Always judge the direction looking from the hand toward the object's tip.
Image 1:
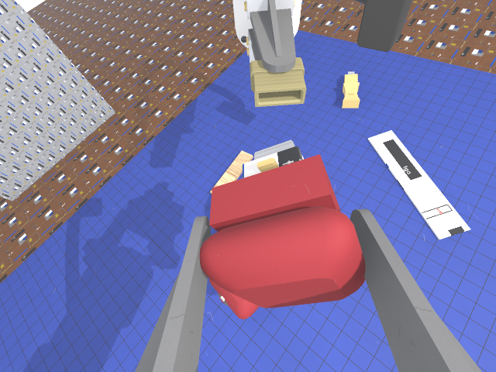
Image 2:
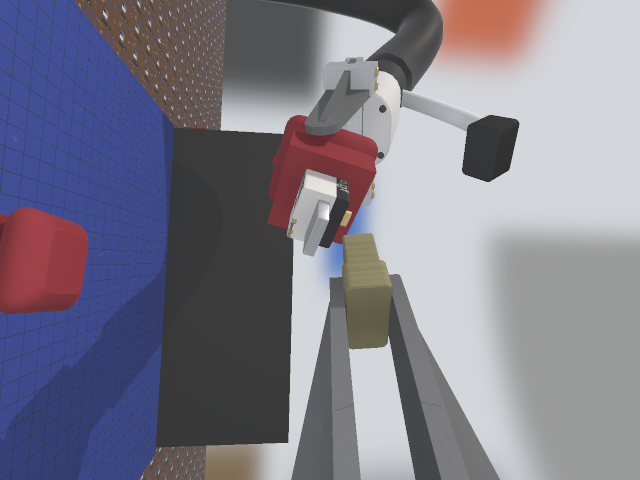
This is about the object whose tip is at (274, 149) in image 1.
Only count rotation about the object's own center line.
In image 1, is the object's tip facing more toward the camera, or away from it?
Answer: away
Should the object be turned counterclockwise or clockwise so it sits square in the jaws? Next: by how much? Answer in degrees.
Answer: clockwise, 22 degrees
